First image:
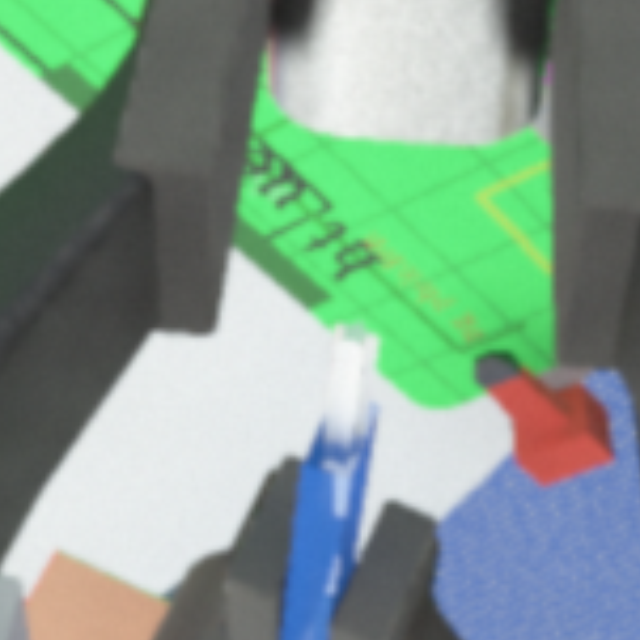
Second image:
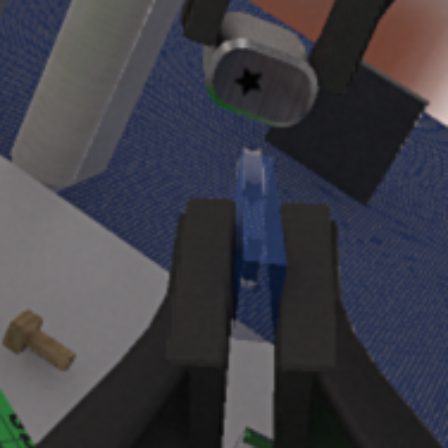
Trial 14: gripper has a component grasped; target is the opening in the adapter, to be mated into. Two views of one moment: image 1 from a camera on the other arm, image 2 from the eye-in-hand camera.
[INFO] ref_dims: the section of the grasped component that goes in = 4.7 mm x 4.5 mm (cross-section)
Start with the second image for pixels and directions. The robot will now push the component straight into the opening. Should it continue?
No. Swing the component's rear end 3° farther from the camera, pivoting on its leading end. Roll it 13° clockwise, as seen from its rear end. Shift the component 2.3 mm right and 3.3 mm closer to the camera. Then push it straight in.
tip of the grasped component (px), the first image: [355, 333]
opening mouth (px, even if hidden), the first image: [372, 88]
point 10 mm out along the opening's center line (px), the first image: [367, 172]
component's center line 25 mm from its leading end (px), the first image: [334, 490]
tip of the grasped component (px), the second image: [251, 157]
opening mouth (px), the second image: [249, 81]
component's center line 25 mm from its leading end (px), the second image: [253, 207]
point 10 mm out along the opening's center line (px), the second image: [252, 95]
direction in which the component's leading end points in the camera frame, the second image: [-0.03, -0.39, 0.92]
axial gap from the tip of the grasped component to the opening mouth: 36.0 mm
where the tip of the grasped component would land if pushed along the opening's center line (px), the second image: [241, 98]
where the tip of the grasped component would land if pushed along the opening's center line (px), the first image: [372, 59]

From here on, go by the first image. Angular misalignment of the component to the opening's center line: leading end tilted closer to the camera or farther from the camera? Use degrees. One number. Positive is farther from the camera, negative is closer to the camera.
1

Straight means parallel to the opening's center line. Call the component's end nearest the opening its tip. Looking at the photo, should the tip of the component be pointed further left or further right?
It should be pointed further left.

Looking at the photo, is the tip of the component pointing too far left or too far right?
It's pointing too far right.
